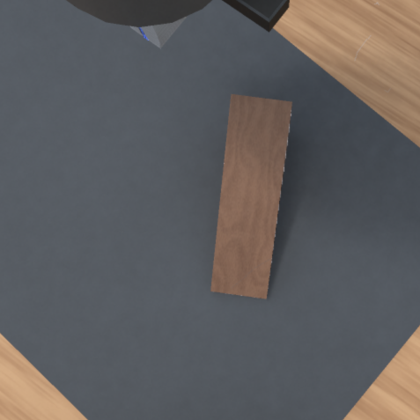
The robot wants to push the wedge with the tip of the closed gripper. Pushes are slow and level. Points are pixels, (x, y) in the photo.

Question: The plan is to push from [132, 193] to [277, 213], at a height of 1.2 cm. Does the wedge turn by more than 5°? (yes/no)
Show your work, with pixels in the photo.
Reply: In the photo, it goes mostly right.
The center of mass is at [253, 178].
The push's line passes below the center of mass.
Pushing right, below the center of mass, turns it counterclockwise.
Answer: yes
